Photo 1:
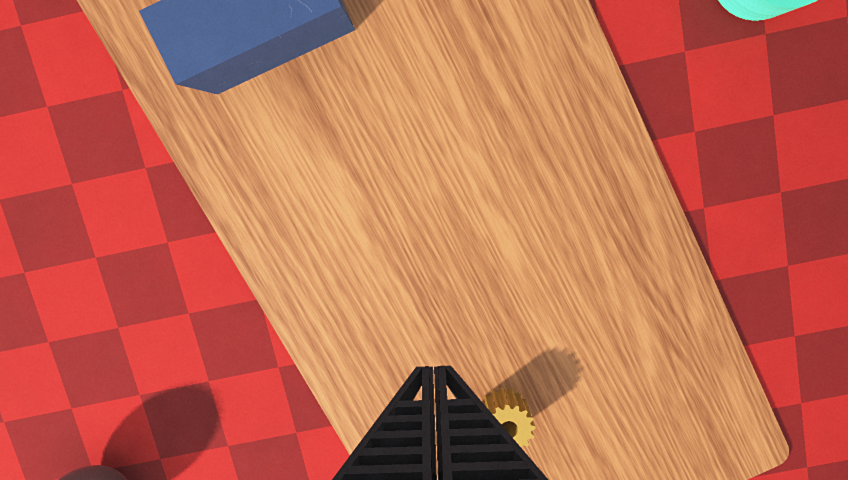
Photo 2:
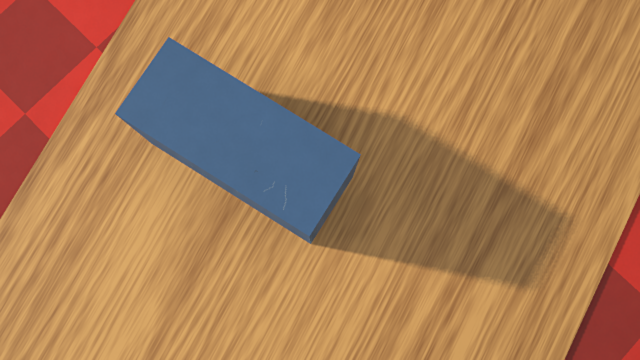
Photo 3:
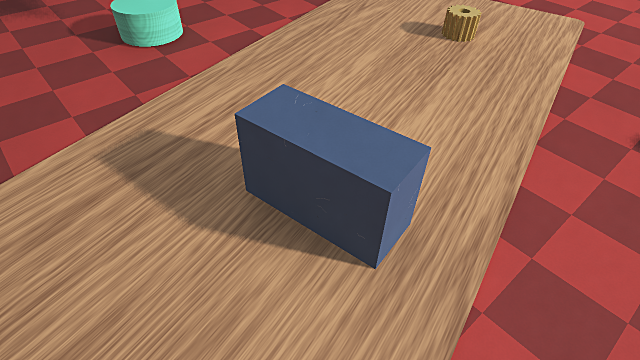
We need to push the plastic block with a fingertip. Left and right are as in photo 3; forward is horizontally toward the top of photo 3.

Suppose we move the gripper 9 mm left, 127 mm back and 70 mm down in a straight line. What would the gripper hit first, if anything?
Nothing
